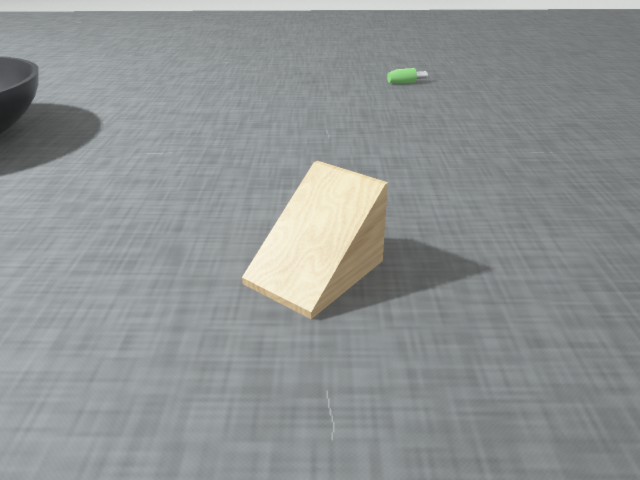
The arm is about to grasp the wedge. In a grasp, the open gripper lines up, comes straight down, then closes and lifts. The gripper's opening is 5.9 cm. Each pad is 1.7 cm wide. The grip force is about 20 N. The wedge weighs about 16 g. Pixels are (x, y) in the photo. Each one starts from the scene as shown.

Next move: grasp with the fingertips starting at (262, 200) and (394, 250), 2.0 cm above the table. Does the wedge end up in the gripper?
Yes

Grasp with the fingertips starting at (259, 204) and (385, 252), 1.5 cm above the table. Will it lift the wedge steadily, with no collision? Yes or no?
Yes

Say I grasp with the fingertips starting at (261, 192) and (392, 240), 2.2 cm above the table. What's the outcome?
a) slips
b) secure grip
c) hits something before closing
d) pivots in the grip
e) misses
b

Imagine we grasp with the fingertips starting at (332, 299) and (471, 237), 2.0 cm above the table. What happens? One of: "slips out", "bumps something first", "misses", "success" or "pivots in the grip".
misses

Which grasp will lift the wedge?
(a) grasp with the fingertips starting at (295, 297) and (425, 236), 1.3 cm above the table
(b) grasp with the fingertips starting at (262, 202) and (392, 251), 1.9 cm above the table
(b)

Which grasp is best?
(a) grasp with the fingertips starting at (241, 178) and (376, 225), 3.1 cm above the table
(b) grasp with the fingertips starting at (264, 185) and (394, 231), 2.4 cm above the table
(b)
